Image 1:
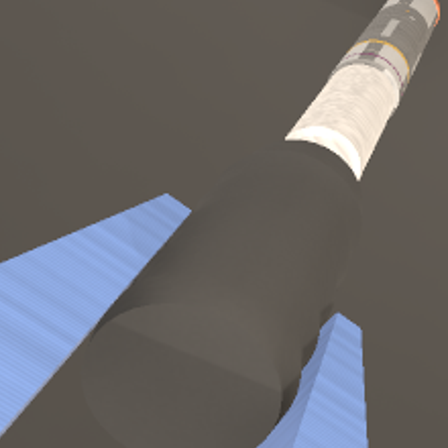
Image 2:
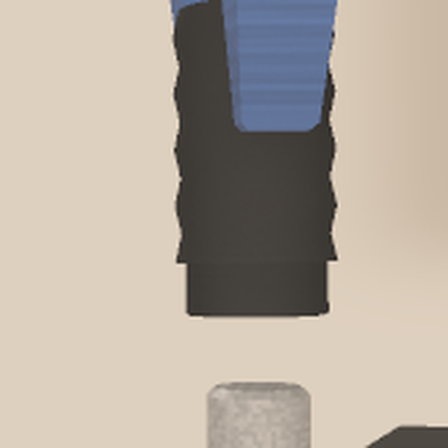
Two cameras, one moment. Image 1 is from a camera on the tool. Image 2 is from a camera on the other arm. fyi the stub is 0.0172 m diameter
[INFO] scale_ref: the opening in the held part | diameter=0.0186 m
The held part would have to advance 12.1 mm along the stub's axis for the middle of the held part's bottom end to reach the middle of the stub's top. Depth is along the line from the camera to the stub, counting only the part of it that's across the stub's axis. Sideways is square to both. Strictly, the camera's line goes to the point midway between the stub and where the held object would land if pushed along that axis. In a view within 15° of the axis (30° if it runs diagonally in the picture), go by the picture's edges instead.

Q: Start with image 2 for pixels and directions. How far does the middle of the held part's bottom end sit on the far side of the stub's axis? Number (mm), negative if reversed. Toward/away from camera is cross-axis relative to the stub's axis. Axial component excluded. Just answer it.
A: 0.0
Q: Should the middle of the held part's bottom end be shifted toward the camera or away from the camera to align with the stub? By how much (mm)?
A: 0.0 mm
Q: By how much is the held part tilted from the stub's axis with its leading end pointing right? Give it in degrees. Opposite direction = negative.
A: 0.0
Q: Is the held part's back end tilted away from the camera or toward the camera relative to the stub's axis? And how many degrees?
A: 0.0°
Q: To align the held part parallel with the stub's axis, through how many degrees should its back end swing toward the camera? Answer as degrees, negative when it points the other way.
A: 0.0
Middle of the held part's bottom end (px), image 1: (299, 196)
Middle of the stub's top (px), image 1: (316, 168)
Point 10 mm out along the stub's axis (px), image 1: (302, 191)
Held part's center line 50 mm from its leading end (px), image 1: (184, 383)
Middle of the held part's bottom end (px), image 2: (256, 313)
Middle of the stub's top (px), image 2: (257, 386)
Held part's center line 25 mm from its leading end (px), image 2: (254, 164)
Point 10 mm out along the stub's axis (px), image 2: (257, 326)
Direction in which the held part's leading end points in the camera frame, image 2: [0.01, 1.00, -0.01]
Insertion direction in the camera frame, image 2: [0.01, 1.00, -0.01]
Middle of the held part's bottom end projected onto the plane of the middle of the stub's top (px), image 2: (257, 386)
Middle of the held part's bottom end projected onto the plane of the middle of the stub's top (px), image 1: (316, 168)
